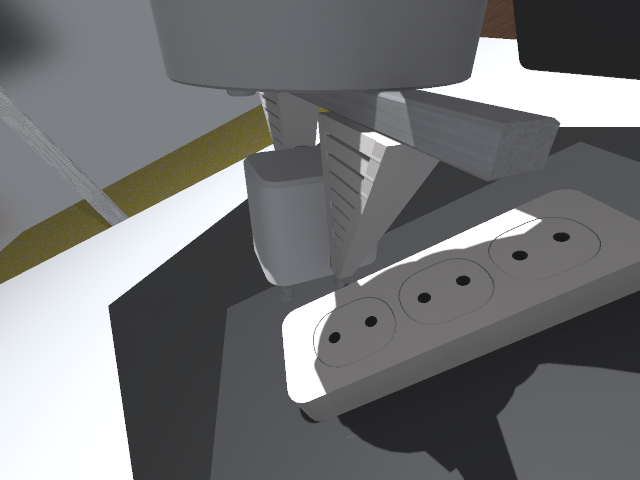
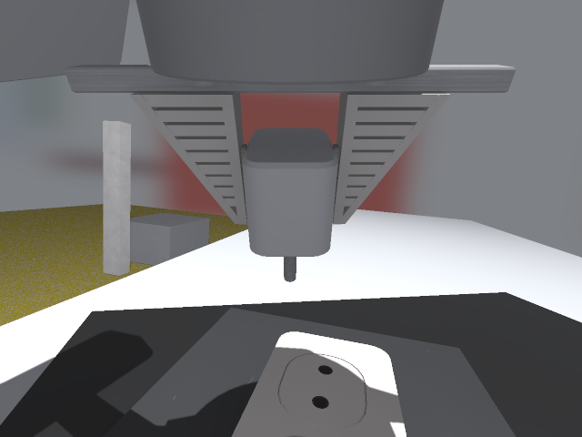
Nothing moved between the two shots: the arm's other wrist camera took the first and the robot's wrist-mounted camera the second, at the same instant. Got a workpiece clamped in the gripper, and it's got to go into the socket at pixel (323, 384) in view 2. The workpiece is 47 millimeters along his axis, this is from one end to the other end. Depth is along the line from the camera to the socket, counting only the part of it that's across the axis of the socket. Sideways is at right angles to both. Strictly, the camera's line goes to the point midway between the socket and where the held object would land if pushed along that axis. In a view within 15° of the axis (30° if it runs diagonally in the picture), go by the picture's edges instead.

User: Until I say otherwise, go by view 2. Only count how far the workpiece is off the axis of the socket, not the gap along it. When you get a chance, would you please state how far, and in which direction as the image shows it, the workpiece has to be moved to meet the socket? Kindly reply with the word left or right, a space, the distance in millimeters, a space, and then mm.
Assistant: right 17 mm

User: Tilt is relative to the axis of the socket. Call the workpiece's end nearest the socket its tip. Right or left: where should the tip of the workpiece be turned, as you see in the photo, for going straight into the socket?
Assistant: left

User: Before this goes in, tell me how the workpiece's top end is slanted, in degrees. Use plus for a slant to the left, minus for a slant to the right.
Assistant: +2°

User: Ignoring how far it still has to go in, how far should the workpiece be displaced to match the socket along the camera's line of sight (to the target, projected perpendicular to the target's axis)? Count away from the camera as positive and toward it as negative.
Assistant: -3 mm

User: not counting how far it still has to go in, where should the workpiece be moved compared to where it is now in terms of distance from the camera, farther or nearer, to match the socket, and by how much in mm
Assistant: nearer, 3 mm

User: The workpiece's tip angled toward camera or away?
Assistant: away

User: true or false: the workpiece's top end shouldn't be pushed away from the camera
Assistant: false

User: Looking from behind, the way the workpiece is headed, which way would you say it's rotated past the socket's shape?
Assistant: Counterclockwise.
